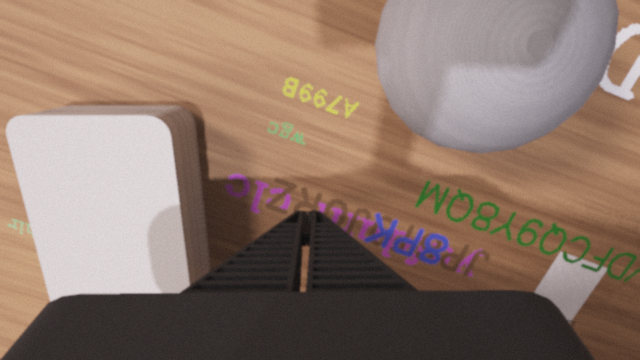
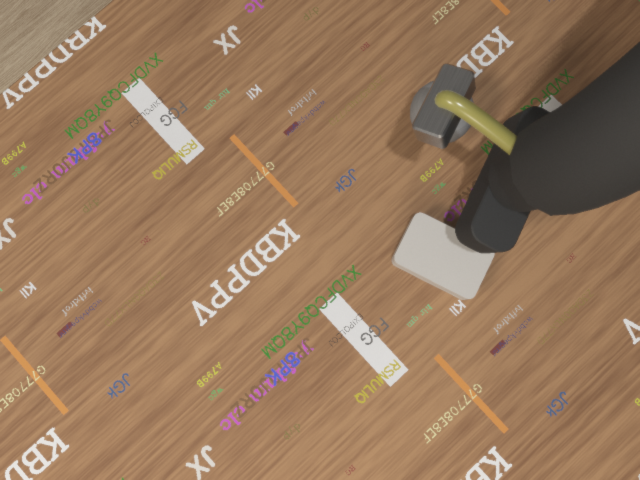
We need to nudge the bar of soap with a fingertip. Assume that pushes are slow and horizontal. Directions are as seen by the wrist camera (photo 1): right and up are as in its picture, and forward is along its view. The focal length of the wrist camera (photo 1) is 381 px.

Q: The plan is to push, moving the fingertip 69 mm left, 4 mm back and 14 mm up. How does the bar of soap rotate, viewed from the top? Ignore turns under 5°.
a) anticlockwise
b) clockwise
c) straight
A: a
